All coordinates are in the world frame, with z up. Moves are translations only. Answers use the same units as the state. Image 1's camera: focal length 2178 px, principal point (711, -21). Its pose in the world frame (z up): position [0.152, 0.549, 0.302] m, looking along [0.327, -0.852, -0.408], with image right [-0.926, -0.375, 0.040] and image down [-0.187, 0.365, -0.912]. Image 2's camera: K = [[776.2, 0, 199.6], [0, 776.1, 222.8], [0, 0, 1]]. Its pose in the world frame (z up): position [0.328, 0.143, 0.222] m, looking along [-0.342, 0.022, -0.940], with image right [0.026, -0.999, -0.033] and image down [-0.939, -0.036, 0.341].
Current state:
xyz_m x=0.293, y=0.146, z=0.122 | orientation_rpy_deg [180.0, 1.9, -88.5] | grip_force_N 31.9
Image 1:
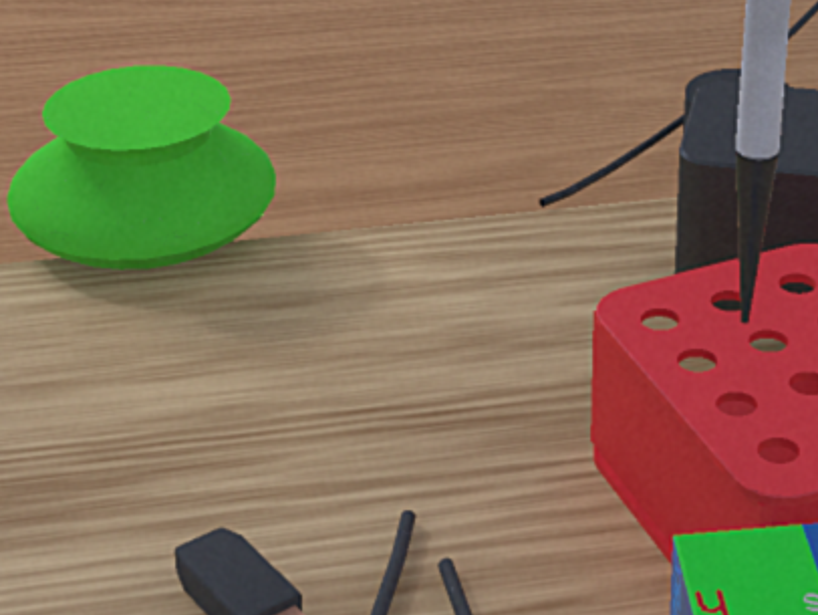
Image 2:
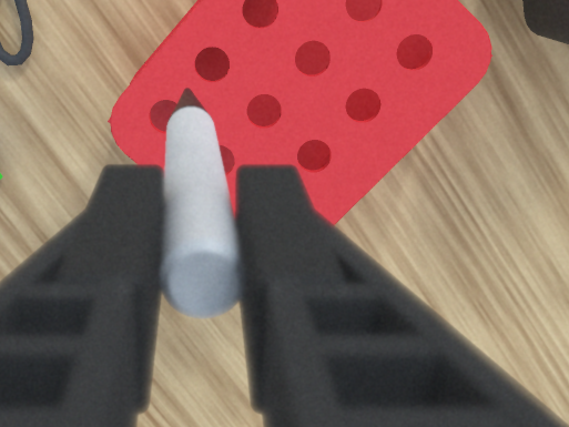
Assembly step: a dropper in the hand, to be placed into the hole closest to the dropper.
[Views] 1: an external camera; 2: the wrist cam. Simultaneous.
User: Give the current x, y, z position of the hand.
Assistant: x=0.293, y=0.146, z=0.122
